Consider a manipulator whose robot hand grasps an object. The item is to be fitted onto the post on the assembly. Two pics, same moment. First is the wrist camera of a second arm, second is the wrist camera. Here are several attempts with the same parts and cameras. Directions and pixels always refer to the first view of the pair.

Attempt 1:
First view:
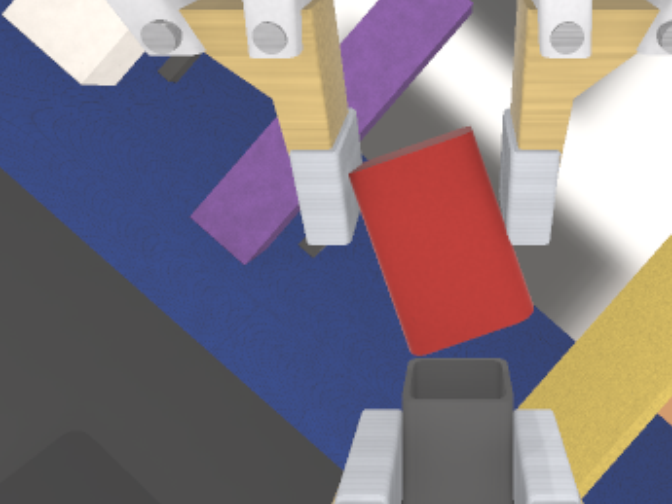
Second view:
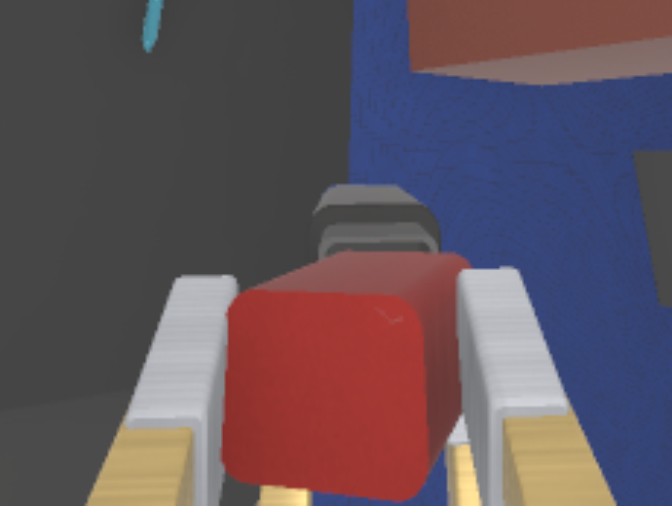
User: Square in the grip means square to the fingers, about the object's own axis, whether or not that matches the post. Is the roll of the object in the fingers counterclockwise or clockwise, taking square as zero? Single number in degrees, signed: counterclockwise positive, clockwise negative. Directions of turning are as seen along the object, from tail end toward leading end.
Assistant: 0
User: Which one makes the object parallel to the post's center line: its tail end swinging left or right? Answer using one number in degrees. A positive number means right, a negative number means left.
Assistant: 19
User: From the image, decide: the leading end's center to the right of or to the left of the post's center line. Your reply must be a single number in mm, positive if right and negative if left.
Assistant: 2.7
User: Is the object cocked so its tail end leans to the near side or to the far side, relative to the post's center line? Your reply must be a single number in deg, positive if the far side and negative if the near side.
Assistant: 0

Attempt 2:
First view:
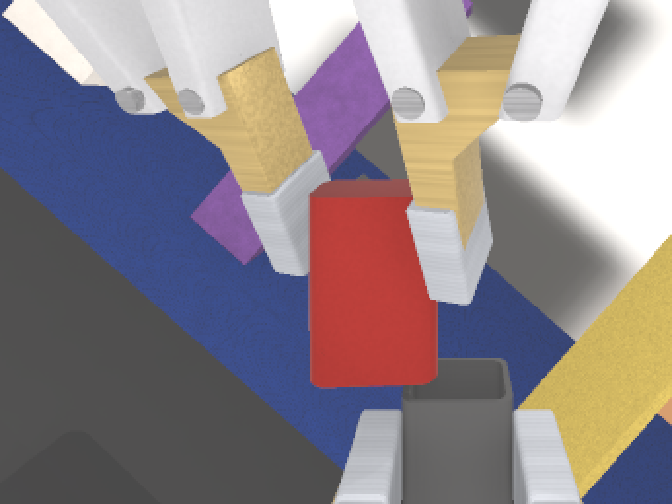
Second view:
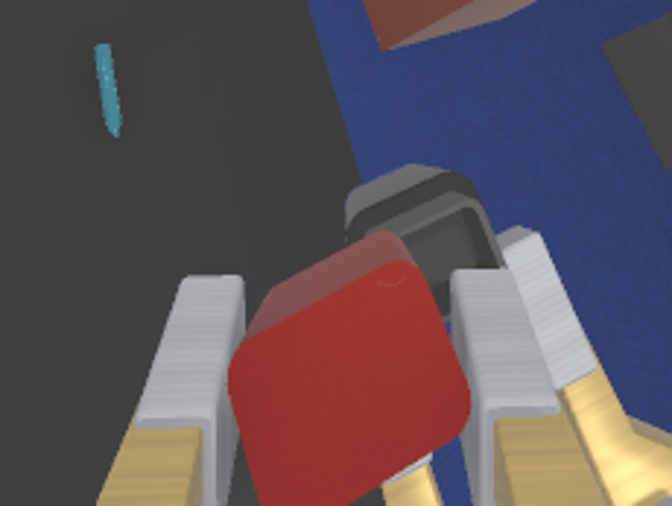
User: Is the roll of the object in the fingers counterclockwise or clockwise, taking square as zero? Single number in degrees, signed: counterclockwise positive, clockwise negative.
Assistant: 23
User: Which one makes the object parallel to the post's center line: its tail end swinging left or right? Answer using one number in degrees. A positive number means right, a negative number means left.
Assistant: 0
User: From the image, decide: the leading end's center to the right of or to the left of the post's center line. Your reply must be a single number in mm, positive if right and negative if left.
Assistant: -15.7
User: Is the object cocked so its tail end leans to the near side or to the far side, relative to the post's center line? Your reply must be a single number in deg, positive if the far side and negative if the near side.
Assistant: 0
